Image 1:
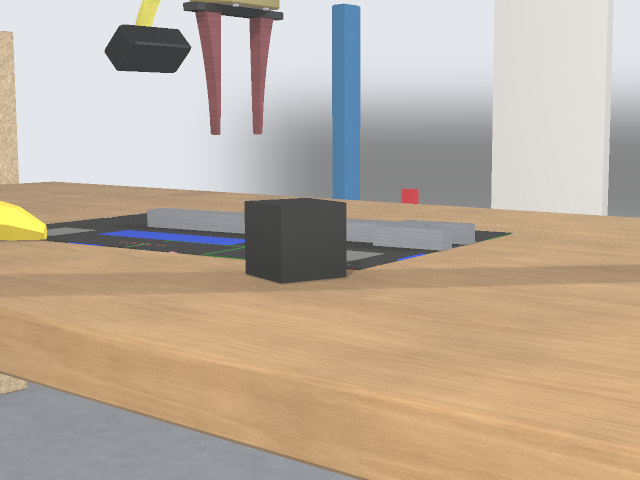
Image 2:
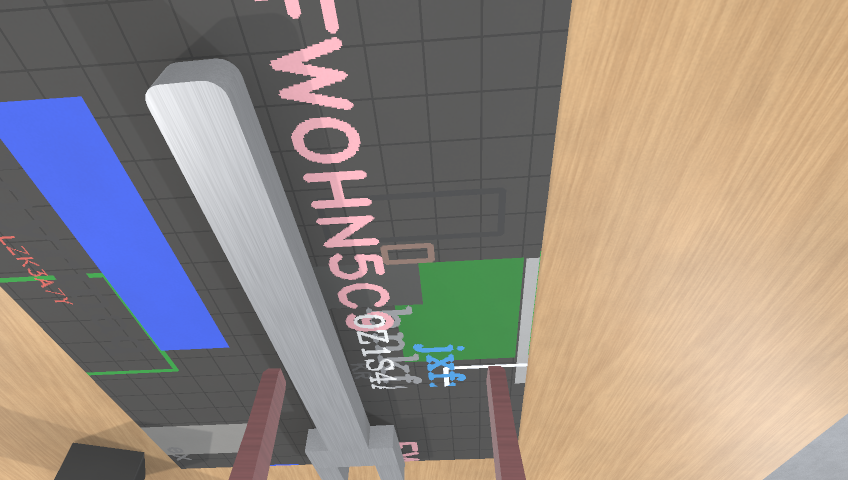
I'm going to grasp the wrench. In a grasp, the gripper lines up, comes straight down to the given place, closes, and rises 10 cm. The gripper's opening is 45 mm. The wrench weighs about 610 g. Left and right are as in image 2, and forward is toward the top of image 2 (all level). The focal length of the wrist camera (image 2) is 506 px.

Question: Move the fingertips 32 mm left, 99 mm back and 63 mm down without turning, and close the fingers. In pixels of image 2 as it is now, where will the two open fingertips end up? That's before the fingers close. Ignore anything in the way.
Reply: [282, 369] and [383, 368]

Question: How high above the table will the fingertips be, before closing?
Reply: 6 mm

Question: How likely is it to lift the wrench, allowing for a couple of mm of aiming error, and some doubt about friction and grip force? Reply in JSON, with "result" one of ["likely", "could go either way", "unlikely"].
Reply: {"result": "likely"}

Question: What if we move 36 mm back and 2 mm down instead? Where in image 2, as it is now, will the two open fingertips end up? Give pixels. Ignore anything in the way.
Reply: [309, 440] and [474, 438]

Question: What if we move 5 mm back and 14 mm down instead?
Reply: [298, 337] and [480, 335]

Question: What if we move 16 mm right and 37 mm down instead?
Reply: [368, 256] and [533, 254]

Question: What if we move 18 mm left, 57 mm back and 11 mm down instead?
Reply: [268, 442] and [412, 441]

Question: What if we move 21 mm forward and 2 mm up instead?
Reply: [259, 326] and [498, 324]

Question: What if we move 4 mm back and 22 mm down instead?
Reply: [302, 308] and [478, 306]

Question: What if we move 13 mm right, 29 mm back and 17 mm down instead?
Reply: [360, 376] and [518, 374]
